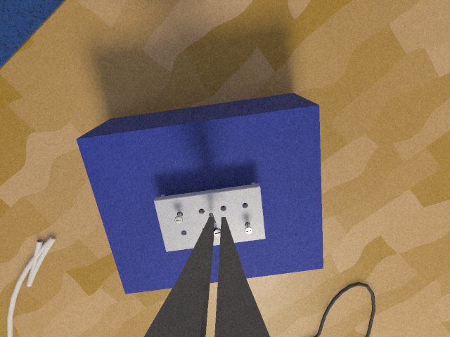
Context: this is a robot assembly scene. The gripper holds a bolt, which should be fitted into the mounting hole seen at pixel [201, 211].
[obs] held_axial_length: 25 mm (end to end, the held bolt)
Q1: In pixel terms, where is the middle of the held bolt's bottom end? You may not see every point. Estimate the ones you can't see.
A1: (210, 214)

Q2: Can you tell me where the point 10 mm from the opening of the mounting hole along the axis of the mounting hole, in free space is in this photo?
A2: (200, 218)

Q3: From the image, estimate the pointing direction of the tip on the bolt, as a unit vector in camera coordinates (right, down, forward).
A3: [-0.21, -0.35, 0.91]

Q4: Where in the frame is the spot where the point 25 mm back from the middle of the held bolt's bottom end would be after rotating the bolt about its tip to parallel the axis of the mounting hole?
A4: (210, 233)

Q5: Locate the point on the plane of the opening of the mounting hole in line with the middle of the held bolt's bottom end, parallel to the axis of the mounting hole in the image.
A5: (210, 212)

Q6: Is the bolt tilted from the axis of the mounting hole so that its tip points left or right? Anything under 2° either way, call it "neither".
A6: Left

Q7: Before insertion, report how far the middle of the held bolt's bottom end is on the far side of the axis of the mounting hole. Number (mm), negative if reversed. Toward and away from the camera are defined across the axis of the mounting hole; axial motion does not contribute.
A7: 0.6

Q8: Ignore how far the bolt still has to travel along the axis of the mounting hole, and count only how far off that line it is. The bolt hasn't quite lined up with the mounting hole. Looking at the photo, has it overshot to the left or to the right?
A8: It has overshot to the right.

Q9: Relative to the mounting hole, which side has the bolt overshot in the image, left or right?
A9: Right
